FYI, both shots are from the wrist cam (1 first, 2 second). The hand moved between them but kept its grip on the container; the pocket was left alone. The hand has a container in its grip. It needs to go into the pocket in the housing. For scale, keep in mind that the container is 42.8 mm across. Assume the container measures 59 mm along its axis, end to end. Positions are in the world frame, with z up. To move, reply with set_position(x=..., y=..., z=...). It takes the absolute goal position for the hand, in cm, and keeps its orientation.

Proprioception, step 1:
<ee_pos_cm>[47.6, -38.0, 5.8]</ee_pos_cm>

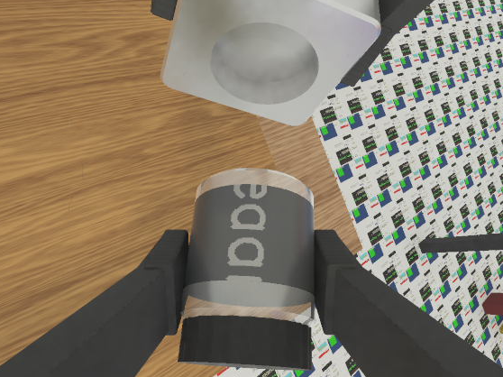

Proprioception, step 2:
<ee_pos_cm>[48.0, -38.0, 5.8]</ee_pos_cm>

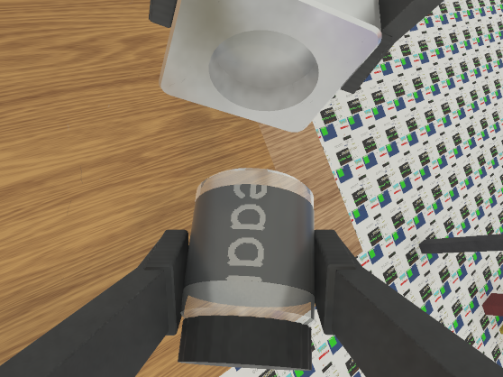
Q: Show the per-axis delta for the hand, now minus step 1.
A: [0.4, 0.0, 0.0]
